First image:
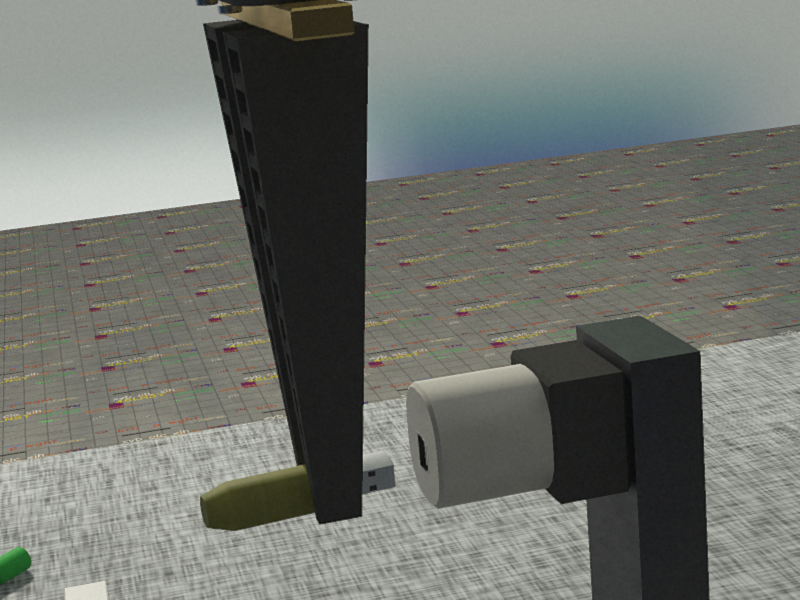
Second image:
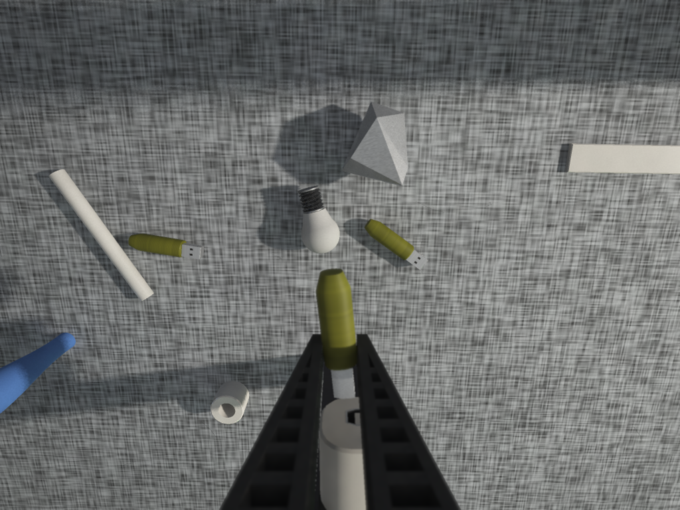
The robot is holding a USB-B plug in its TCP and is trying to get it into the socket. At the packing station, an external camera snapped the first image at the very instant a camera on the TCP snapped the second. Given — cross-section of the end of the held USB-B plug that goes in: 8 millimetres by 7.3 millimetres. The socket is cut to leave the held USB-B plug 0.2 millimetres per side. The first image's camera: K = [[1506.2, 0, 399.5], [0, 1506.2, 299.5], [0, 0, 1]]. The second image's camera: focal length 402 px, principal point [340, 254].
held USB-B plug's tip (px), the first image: [389, 470]
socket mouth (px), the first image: [423, 454]
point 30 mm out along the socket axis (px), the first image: [301, 475]
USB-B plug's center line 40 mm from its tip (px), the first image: [226, 507]
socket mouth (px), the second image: [358, 416]
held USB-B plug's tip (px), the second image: [344, 392]
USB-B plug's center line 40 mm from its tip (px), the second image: [333, 286]
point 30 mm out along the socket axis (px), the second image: [359, 341]
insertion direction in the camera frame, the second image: [0.00, 0.96, 0.27]
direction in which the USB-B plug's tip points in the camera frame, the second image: [0.10, 0.96, 0.27]
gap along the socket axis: 0.97 cm
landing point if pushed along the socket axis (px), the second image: [344, 415]
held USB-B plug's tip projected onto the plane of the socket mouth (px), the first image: [429, 463]
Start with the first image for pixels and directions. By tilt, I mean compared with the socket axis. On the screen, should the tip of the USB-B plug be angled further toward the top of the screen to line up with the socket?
No
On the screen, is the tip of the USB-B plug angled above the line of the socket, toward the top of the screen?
Yes
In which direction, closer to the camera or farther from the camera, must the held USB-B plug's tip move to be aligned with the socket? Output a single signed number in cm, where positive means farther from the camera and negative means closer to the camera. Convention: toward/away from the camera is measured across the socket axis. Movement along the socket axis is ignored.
0.43
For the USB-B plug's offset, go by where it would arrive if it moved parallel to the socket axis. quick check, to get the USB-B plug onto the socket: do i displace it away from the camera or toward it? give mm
away from the camera, 4.3 mm
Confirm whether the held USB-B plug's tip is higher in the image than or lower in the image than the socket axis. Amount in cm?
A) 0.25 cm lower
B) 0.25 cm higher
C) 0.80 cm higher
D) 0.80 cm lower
A
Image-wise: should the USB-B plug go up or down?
Up
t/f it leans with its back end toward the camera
true
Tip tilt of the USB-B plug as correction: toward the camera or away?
As correction, the tip should be tilted 5° toward the camera.
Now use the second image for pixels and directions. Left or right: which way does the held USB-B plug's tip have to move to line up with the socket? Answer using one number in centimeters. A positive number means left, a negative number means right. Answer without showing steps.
-0.50
